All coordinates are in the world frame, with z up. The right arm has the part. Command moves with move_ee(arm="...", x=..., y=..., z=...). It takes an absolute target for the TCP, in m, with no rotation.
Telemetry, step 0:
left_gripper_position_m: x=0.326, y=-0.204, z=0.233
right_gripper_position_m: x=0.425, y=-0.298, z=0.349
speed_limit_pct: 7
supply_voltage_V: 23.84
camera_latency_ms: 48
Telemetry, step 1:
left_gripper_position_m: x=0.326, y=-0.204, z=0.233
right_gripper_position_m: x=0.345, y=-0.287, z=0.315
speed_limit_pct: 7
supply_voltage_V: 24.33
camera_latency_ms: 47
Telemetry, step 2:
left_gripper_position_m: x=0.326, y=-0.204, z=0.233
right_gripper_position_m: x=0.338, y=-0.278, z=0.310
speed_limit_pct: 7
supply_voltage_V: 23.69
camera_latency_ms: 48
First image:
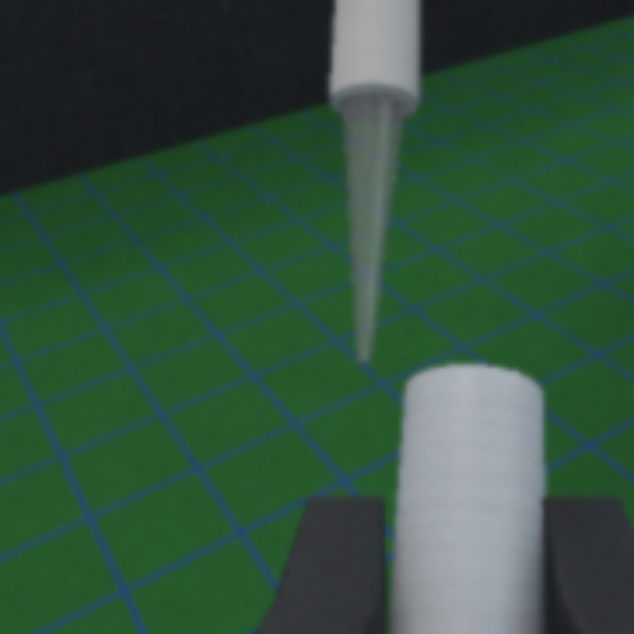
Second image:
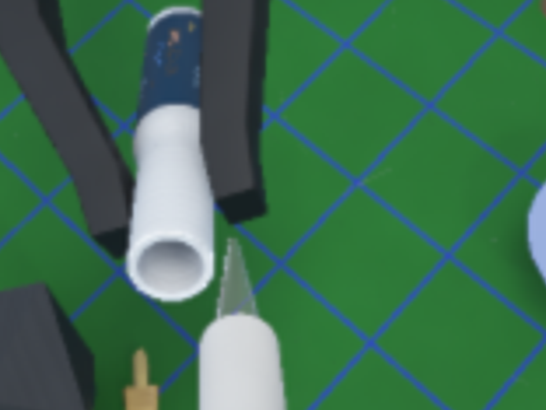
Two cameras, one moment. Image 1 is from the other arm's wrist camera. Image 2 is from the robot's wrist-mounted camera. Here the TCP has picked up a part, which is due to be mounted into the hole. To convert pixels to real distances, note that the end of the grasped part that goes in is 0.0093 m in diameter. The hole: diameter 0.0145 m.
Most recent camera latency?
48 ms

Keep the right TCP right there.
move_ee(arm="right", x=0.338, y=-0.278, z=0.310)
